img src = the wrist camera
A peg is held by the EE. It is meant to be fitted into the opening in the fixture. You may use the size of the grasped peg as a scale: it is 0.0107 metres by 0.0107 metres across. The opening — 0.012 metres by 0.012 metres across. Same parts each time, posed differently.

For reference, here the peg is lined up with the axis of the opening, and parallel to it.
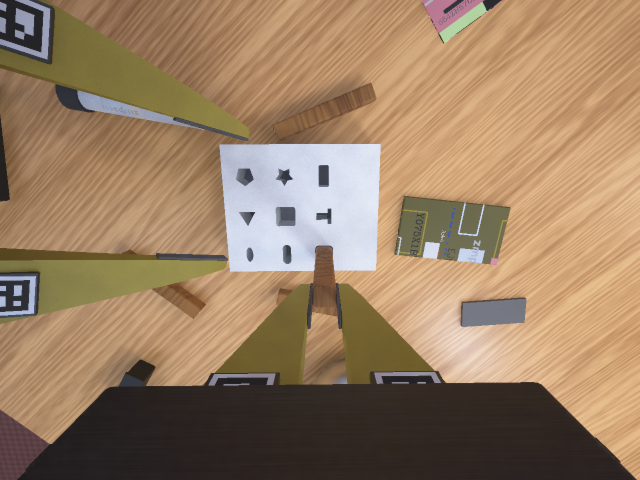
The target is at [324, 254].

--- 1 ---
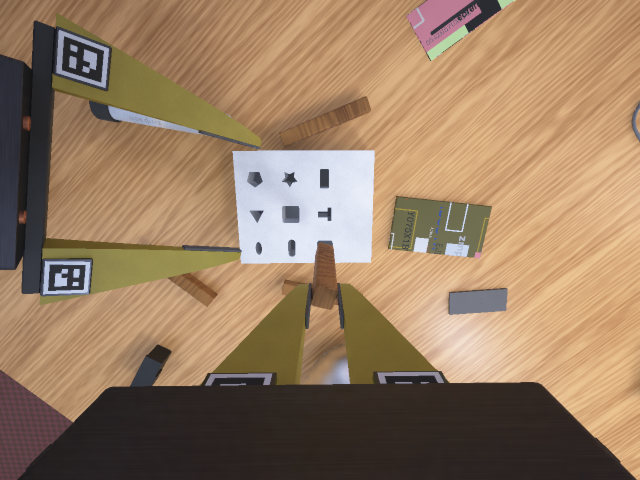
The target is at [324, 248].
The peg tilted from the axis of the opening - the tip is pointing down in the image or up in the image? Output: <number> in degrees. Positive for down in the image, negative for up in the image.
-2
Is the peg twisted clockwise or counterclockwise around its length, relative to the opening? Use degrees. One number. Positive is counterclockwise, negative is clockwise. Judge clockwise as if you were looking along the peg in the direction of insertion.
-15

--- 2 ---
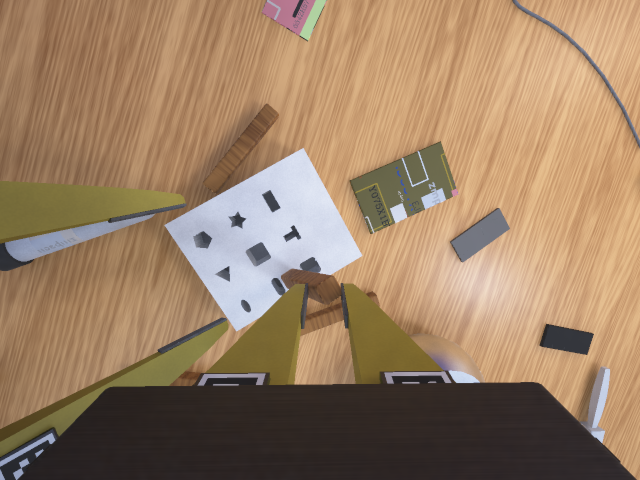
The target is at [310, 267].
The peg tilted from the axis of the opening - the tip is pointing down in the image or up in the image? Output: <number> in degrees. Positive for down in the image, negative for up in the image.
9
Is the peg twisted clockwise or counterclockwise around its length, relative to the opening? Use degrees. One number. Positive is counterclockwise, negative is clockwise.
0

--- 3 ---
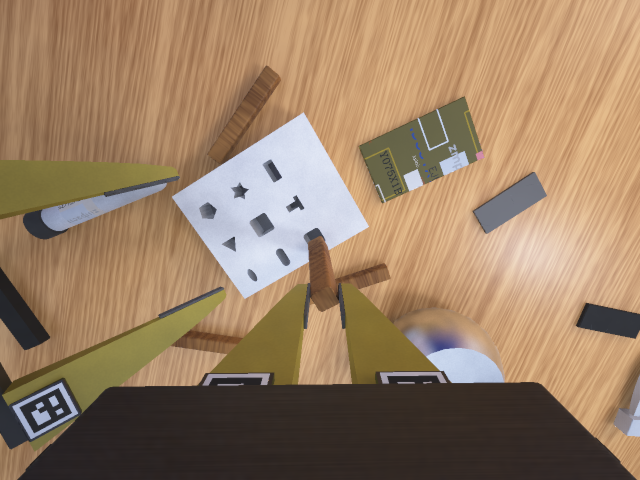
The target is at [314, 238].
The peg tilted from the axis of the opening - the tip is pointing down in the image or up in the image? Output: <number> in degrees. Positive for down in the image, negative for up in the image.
-7
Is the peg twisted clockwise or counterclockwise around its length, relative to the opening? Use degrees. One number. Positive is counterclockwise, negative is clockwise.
-2

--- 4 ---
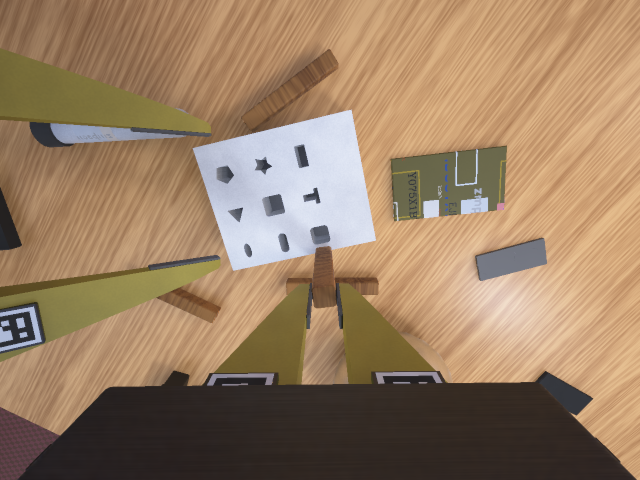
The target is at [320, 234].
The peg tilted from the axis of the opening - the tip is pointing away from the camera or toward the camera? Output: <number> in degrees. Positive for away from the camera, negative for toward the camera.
2
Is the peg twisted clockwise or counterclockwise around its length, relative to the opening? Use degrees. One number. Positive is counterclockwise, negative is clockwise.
-6

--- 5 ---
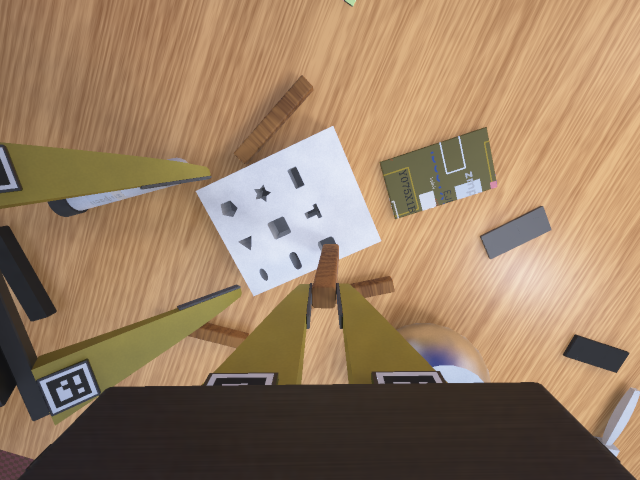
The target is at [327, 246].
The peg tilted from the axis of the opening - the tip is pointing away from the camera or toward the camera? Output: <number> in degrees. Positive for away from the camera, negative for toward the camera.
-1
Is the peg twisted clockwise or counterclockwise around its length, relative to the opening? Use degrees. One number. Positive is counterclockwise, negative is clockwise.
-23

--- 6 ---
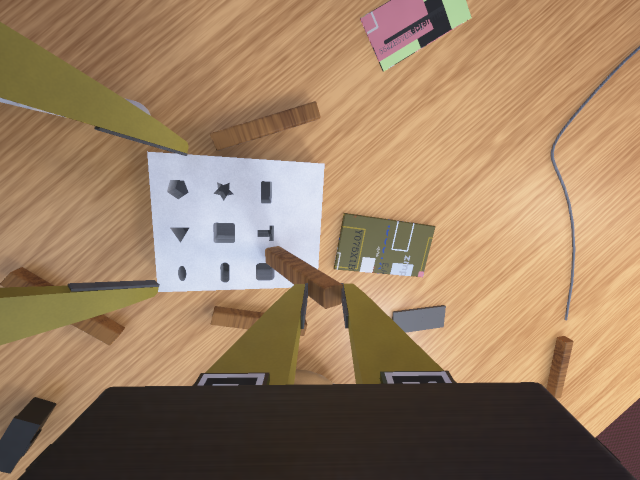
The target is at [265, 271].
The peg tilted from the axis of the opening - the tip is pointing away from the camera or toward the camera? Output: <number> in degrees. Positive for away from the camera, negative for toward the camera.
-4
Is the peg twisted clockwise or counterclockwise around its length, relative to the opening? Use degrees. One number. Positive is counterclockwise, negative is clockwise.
4

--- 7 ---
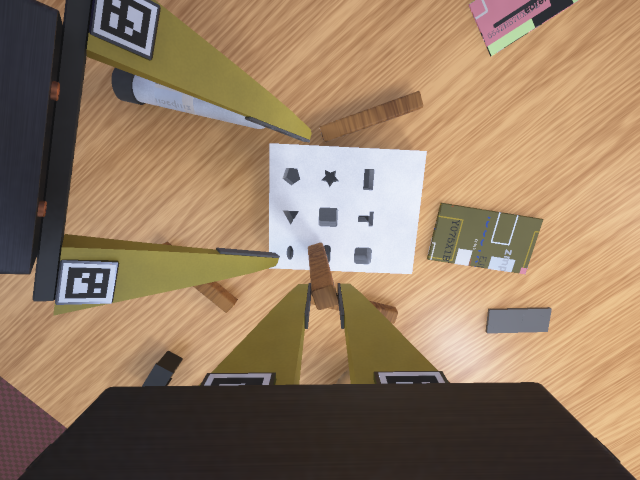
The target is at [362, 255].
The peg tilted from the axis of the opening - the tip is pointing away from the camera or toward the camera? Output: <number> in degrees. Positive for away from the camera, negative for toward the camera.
-3
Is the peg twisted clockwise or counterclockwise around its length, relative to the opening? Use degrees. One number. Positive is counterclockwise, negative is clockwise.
19
